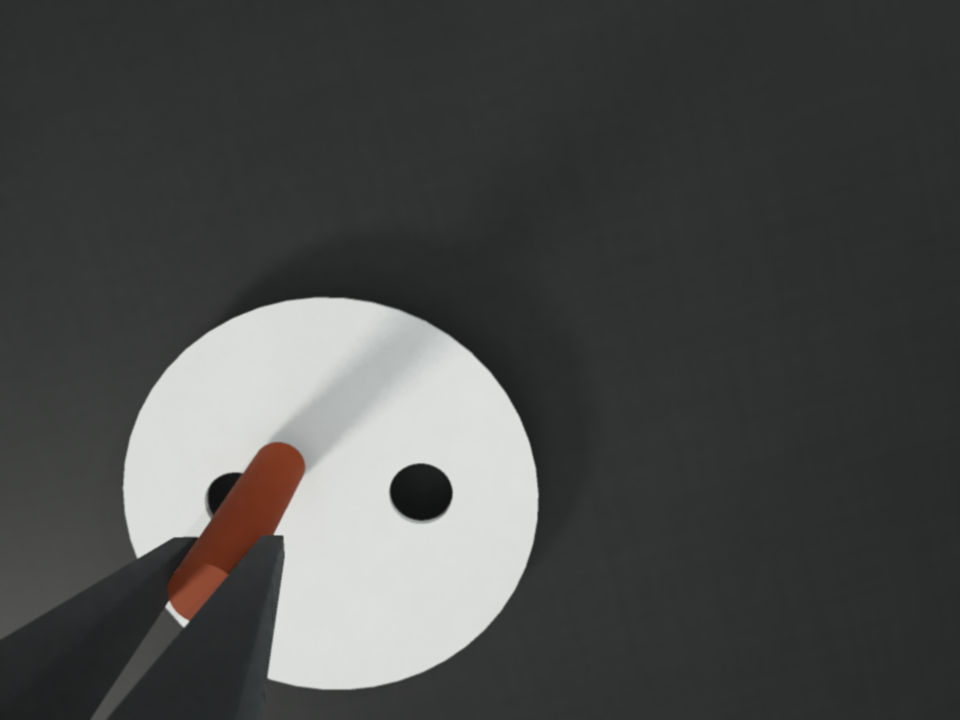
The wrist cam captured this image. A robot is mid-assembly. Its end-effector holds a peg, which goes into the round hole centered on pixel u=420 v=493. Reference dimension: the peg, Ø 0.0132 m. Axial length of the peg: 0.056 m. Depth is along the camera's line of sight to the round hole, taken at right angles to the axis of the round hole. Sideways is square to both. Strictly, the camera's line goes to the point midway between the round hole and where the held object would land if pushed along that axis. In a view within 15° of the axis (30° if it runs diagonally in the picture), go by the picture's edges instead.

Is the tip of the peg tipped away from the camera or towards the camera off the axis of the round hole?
Towards
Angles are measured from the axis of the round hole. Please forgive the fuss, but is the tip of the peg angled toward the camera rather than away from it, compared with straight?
Yes
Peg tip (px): (279, 465)
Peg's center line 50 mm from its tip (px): (213, 576)
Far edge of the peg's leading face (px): (270, 487)
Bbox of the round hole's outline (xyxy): [388, 463, 453, 524]
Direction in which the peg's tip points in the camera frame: [0.00, -0.30, 0.96]
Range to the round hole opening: 20.3 cm
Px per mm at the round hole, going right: 3.8
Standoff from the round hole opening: 2.1 mm
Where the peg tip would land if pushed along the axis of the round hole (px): (281, 463)
